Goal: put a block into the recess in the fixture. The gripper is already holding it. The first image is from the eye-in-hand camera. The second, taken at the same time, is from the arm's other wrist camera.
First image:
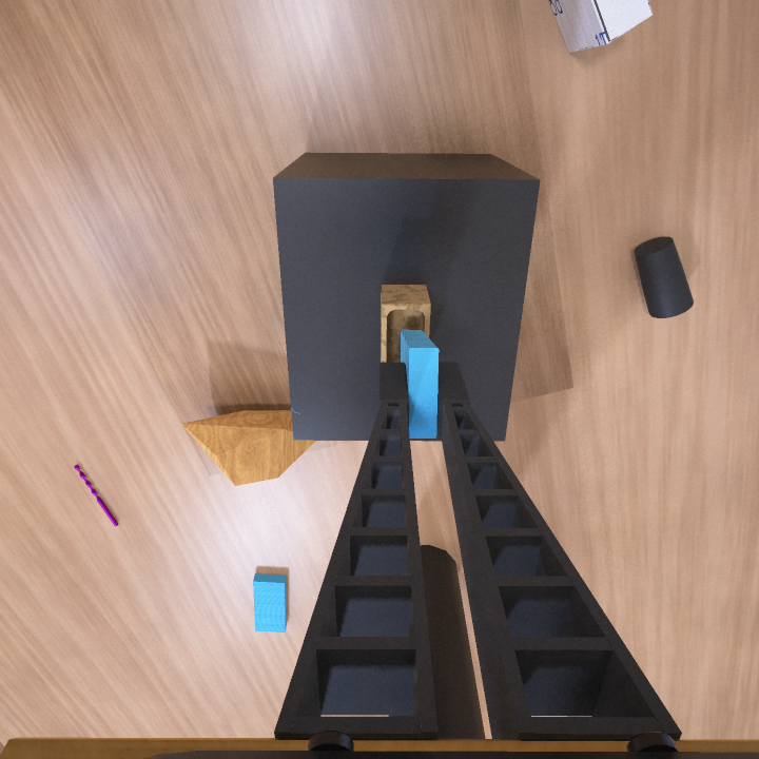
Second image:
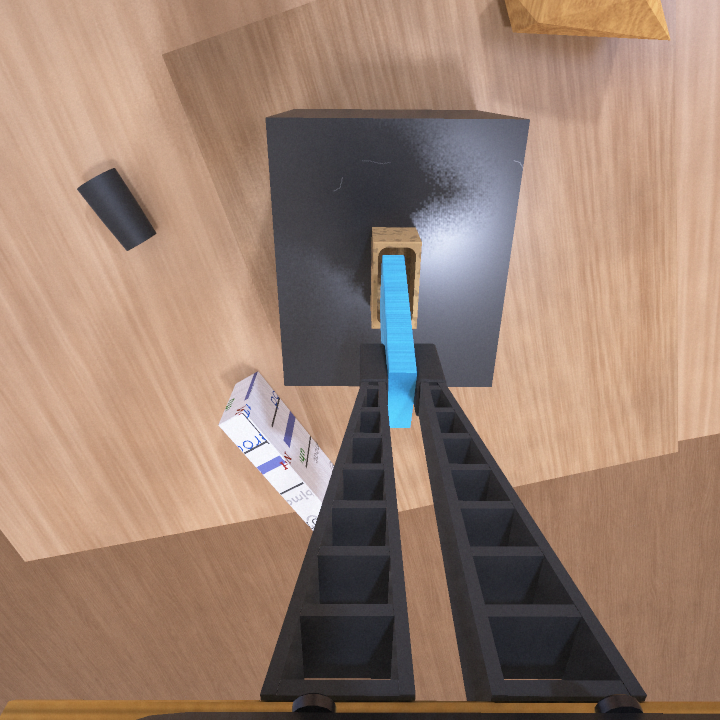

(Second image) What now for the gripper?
Tilt the block's tail end 3° right and 17° closer to the camera, pivoting on its tip. Shift the block 3.8 mm farther from the camera. Then slide it straight in.
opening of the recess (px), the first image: [404, 348]
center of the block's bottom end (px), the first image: [411, 363]
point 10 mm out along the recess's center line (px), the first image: [406, 359]
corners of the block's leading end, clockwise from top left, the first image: [400, 329], [422, 329], [420, 395], [400, 395]
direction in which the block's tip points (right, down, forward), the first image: [0.00, -0.17, 0.98]
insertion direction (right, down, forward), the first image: [0.00, -0.46, 0.89]
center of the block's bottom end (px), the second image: [391, 283]
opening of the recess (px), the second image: [395, 287]
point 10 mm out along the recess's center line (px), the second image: [397, 296]
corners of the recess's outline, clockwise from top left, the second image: [378, 247], [416, 247], [412, 324], [376, 324]
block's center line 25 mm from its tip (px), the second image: [394, 328]
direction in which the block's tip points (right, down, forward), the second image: [0.00, -0.71, 0.71]
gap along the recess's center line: 5.5 mm
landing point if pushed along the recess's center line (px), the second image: [390, 278]
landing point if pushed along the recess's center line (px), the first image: [410, 356]
